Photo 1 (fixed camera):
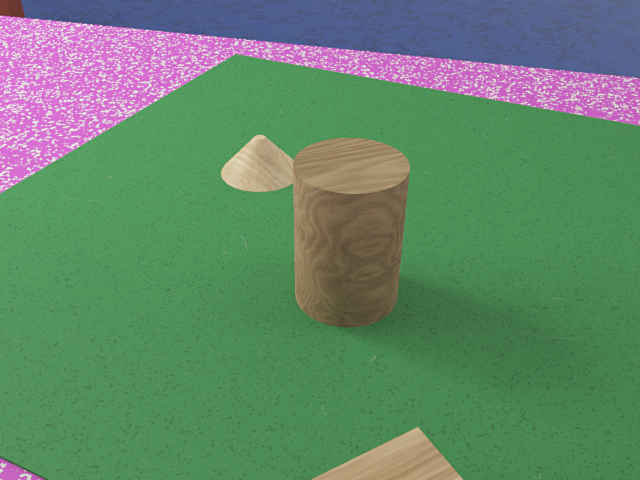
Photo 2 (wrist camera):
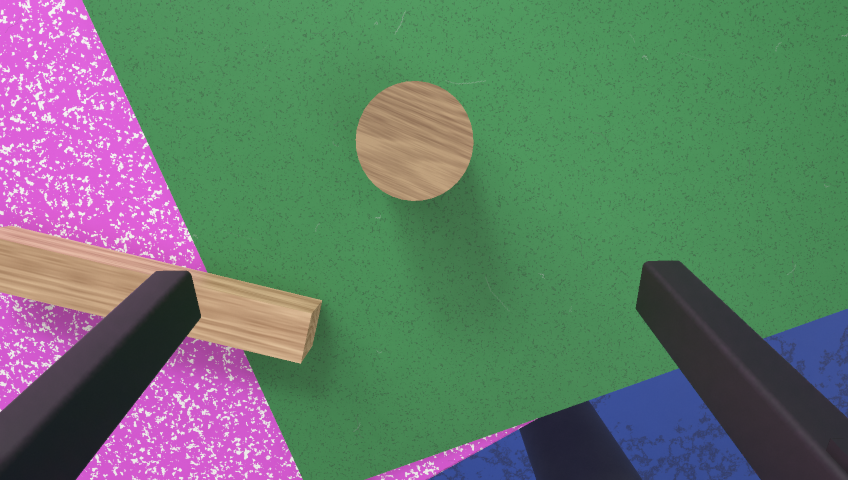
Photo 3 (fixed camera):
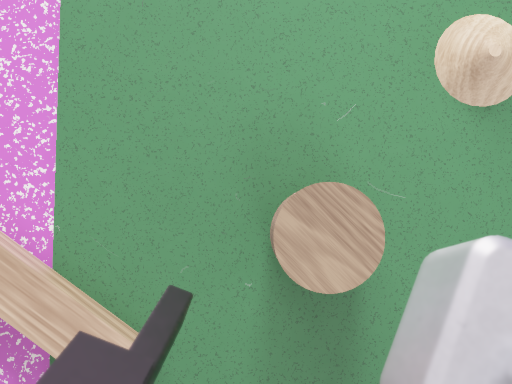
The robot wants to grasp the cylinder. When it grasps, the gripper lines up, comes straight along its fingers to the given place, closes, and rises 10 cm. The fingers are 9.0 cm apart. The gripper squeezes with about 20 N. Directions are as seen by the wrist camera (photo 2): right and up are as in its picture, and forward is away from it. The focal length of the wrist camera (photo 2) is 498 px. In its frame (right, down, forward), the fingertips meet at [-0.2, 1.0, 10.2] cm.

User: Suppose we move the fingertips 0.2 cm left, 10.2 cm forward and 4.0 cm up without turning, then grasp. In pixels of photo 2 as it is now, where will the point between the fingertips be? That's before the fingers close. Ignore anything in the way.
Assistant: [416, 165]

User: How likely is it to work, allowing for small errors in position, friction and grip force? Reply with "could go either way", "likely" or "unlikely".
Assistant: unlikely

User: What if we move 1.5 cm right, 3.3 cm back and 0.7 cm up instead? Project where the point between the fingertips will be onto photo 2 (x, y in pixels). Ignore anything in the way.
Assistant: [519, 264]

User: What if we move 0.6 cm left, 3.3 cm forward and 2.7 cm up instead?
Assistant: [394, 176]

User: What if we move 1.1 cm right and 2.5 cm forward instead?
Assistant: [462, 279]
